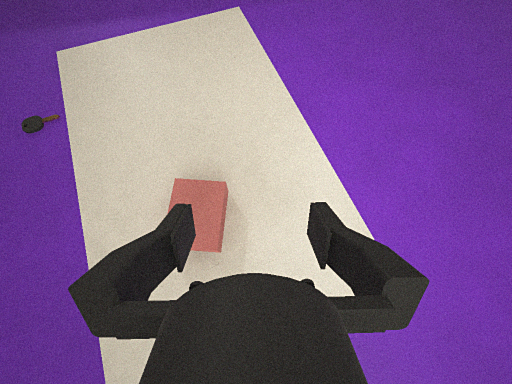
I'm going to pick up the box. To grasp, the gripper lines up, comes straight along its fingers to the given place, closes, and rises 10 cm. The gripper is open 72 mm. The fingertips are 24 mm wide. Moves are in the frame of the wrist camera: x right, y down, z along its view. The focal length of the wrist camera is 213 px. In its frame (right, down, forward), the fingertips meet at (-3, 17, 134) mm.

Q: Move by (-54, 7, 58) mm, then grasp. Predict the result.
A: It's held firmly, and lifts cleanly.
